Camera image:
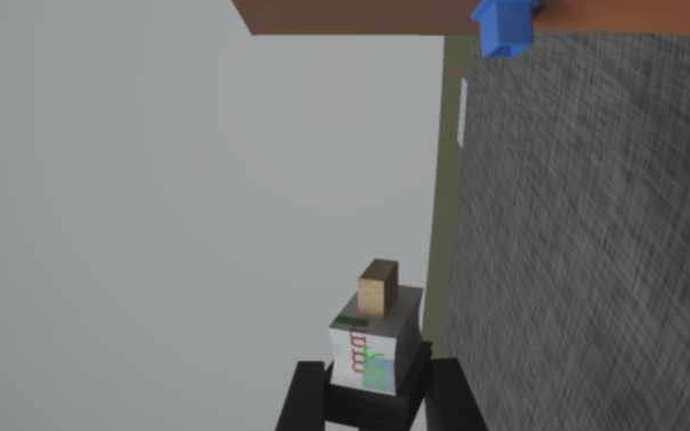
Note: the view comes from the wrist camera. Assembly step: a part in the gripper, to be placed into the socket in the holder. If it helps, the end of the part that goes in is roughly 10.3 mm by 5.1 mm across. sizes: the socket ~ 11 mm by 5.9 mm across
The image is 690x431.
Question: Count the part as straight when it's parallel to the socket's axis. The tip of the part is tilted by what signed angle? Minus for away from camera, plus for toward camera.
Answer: +16°
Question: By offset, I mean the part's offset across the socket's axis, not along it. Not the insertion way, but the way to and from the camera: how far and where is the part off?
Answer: 16.4 mm too close to the camera
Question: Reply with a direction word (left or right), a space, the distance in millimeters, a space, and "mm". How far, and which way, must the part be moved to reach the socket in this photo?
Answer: right 27.6 mm
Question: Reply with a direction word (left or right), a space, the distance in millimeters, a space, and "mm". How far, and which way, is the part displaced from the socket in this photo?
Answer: left 27.6 mm
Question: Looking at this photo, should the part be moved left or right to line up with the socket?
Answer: It should be moved right.
